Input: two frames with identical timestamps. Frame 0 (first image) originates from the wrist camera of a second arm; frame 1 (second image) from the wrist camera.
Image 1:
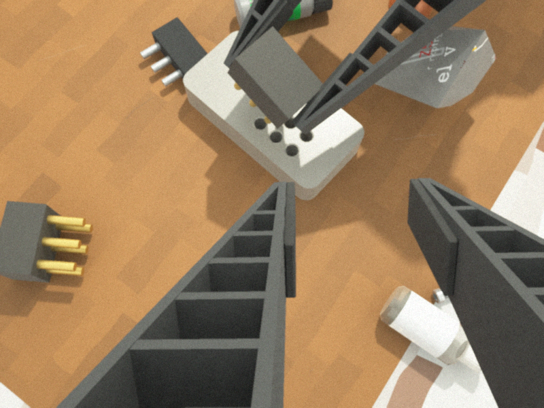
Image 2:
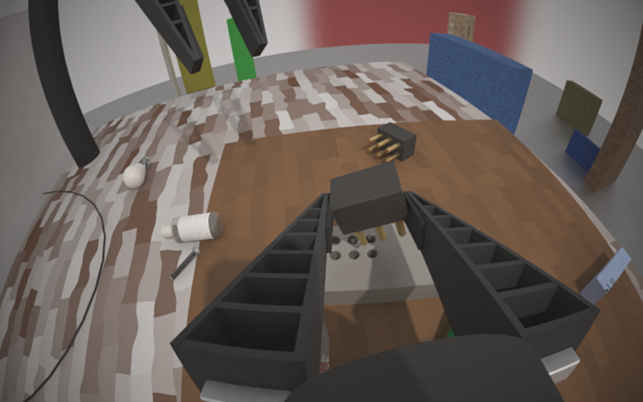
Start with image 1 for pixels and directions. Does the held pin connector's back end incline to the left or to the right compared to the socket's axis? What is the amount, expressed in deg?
right, 14°
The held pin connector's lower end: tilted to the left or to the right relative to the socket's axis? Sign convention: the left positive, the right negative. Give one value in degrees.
14
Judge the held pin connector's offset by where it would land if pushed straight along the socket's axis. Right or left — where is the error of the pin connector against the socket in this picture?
Left
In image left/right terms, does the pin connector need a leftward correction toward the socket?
No
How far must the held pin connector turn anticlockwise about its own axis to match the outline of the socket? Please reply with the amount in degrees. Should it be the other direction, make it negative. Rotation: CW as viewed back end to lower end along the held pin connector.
1
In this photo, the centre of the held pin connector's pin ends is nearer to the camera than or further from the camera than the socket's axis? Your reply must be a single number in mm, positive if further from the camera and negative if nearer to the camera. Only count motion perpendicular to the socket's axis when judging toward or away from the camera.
11.8
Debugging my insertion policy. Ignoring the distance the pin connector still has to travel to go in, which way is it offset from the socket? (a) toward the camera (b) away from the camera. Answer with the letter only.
b
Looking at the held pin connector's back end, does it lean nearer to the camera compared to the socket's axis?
yes
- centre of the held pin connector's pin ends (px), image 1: [261, 95]
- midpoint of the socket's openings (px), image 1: [283, 129]
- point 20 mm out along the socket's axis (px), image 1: [284, 112]
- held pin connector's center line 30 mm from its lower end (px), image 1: [275, 78]
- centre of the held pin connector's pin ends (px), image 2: [381, 230]
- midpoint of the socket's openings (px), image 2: [353, 246]
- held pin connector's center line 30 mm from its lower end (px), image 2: [368, 197]
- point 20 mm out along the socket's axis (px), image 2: [354, 226]
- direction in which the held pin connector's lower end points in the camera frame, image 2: [0.38, 0.67, 0.64]
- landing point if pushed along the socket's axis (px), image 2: [379, 245]
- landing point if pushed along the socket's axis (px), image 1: [261, 110]
